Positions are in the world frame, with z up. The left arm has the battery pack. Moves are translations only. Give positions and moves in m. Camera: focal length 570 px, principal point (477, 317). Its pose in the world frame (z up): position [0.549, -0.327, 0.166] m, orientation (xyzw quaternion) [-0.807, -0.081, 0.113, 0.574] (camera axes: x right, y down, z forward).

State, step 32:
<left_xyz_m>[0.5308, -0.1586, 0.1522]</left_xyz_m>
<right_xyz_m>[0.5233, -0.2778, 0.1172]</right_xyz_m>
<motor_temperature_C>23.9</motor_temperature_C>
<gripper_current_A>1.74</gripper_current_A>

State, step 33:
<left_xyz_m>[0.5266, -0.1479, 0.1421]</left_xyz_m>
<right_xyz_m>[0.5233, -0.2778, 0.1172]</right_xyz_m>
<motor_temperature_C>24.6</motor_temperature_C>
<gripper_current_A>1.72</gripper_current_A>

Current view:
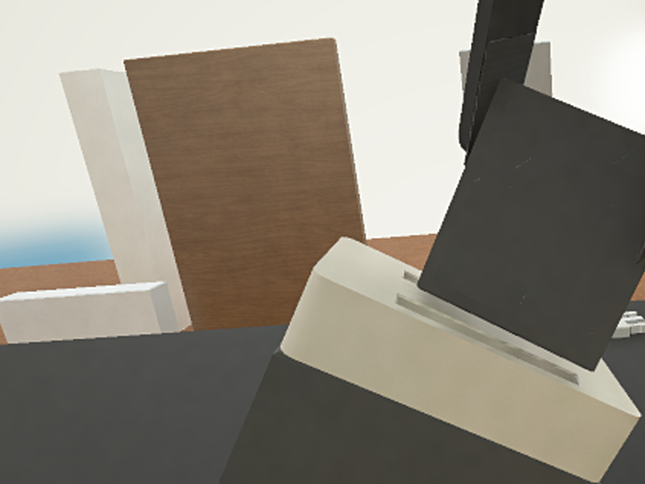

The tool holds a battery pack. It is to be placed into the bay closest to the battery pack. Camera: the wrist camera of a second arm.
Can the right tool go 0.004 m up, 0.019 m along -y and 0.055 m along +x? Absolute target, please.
[0.5783, -0.2968, 0.1212]
